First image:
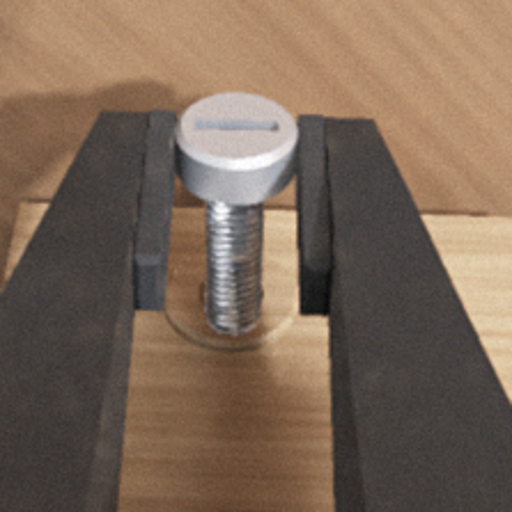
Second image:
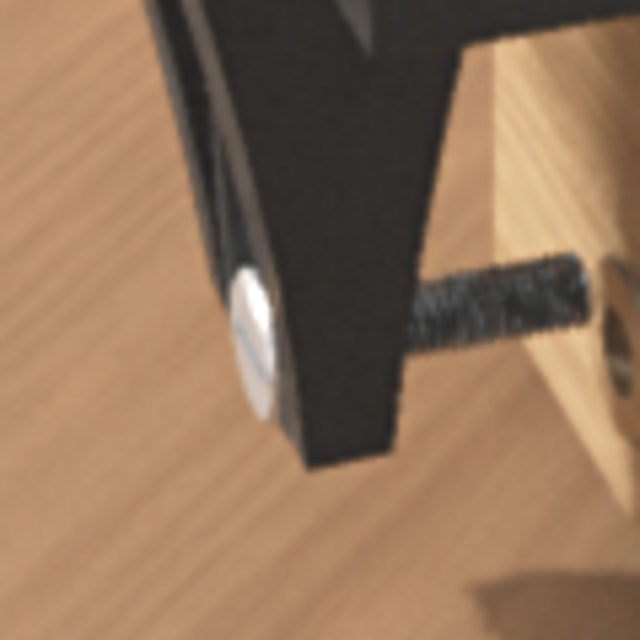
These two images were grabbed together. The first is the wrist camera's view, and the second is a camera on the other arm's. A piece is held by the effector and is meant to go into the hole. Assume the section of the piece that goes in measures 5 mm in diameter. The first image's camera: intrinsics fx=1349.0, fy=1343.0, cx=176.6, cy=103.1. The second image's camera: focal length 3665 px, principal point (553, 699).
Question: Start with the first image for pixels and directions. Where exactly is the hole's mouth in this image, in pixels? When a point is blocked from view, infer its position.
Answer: (231, 293)

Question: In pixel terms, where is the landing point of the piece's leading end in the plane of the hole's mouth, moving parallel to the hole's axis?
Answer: (232, 334)

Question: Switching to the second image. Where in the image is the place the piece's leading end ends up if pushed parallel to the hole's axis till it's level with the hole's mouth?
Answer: (617, 281)

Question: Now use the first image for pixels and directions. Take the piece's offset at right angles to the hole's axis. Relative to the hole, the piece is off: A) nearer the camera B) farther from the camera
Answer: A

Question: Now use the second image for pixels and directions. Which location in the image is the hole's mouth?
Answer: (616, 352)

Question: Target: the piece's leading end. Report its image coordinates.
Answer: (581, 288)

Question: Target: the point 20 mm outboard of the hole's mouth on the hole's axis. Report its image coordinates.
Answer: (306, 409)

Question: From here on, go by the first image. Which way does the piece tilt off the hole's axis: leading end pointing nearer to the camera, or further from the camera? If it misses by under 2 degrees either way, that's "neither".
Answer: neither

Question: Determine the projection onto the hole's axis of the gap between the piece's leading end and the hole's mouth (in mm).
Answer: 2 mm

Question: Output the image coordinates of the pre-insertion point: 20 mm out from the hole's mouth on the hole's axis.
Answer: (235, 119)

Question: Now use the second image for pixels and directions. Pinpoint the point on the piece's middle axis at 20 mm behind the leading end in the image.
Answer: (265, 347)

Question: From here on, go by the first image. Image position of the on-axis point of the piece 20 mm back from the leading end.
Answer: (236, 134)

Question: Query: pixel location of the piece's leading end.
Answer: (232, 315)
